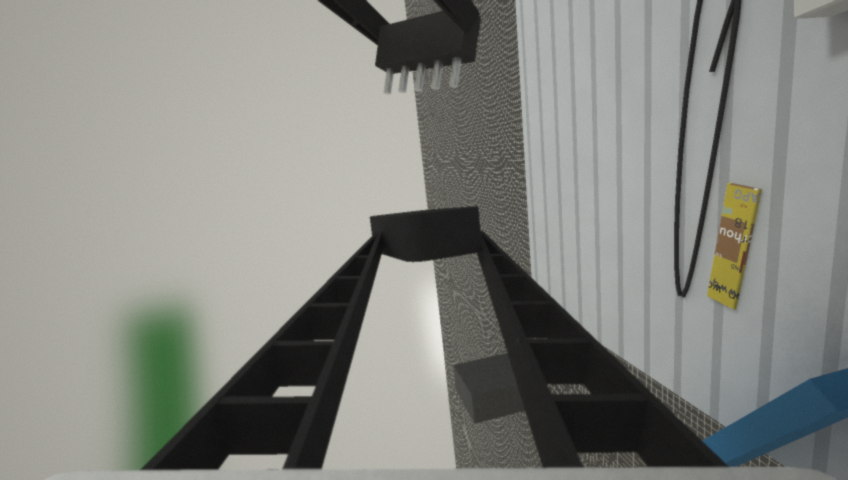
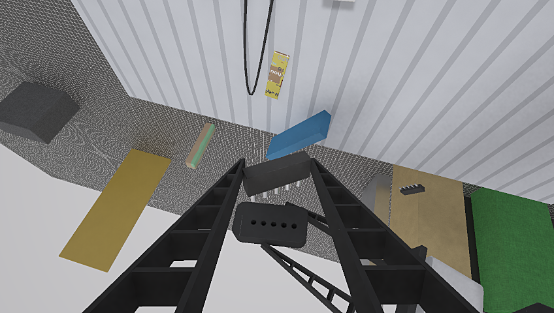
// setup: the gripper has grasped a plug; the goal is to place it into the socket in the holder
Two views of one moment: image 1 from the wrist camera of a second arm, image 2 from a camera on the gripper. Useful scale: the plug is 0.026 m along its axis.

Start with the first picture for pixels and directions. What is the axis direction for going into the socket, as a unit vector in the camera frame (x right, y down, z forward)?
[0.11, 0.99, 0.09]
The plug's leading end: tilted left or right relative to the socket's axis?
Left
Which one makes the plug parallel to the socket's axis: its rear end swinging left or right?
Left
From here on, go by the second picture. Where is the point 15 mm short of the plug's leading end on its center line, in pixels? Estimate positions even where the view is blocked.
(277, 176)
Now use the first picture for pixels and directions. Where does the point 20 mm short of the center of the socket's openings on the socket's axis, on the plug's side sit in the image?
(409, 160)
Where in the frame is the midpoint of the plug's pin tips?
(418, 90)
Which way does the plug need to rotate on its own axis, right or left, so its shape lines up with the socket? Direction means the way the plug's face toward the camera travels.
Left
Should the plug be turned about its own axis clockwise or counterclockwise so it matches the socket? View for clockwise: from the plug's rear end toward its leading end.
Clockwise
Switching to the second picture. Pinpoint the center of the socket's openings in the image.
(273, 223)
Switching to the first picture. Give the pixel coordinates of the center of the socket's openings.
(415, 212)
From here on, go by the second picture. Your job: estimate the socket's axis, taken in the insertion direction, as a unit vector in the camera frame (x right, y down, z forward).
[0.06, 0.56, 0.83]
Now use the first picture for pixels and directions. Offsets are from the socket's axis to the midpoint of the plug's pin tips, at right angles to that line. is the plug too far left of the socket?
no
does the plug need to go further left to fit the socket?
yes
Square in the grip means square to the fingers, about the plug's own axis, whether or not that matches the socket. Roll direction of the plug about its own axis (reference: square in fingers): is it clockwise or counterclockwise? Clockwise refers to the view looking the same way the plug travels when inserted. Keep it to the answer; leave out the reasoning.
Counterclockwise
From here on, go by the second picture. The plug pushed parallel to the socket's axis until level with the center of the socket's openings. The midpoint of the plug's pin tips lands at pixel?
(280, 218)
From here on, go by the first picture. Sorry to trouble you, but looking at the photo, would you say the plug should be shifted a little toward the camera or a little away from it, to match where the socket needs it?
away
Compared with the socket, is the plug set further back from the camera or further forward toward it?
Further forward
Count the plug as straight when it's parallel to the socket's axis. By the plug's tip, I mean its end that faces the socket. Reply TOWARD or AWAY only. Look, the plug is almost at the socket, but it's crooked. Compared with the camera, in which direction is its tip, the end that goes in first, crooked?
TOWARD
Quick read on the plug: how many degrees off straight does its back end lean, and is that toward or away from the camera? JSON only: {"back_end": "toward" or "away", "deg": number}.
{"back_end": "away", "deg": 3}
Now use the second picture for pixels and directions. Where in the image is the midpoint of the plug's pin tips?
(276, 192)
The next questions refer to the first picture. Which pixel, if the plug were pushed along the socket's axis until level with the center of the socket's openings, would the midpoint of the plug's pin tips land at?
(431, 210)
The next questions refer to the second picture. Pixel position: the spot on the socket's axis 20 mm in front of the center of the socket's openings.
(271, 214)
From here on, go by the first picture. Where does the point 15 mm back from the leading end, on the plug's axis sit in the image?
(423, 49)
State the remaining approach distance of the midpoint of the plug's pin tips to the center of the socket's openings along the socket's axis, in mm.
45.7 mm
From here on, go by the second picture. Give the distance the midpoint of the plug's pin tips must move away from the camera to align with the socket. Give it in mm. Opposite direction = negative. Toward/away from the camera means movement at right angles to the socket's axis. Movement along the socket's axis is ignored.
-3.7
